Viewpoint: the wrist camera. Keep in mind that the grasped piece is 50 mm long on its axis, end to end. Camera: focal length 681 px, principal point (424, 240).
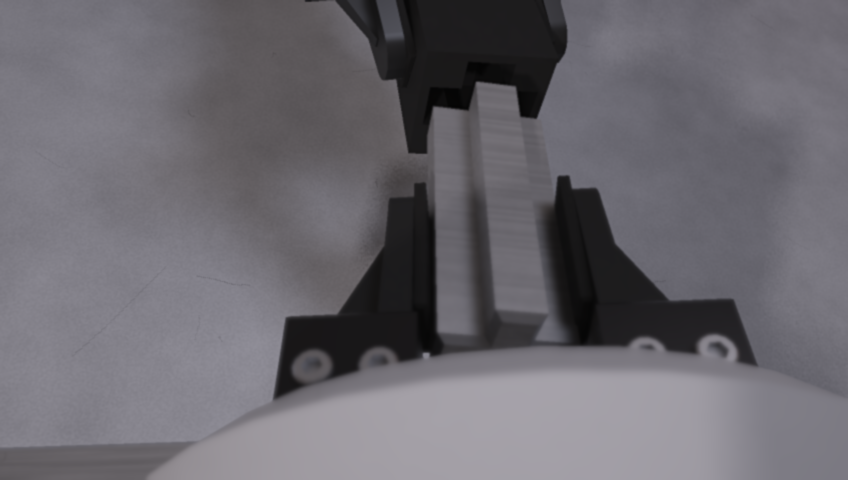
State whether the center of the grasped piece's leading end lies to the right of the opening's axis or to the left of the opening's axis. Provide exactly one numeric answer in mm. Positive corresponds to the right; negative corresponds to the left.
-0.1
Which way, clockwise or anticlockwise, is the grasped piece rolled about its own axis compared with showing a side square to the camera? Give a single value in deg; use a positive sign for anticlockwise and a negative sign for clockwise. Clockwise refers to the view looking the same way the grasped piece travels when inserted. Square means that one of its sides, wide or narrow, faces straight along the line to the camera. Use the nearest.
-16
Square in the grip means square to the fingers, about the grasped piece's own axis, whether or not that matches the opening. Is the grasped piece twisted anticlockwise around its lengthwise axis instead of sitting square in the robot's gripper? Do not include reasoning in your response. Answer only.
No
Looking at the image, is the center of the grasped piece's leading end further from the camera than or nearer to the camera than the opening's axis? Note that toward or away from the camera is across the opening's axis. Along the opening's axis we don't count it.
Nearer
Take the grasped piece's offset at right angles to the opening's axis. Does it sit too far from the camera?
No.
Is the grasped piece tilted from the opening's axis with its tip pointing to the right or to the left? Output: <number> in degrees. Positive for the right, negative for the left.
+7
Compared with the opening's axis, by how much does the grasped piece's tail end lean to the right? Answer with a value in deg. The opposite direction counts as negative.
-7
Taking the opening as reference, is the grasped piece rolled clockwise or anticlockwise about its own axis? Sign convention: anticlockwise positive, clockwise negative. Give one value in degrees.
0
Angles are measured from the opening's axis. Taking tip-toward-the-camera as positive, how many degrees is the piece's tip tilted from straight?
-3 degrees
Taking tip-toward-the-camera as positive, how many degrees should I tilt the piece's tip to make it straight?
3 degrees
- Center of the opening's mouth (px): (479, 108)
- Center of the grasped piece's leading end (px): (483, 124)
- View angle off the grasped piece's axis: 40°
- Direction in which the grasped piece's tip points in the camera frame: [0.00, -0.76, 0.65]
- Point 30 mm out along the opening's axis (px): (509, 215)
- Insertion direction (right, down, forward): [-0.13, -0.77, 0.63]
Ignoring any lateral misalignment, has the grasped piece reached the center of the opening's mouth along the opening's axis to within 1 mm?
No
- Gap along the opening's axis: 13.6 mm
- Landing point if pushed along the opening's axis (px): (470, 79)
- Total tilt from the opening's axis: 7°
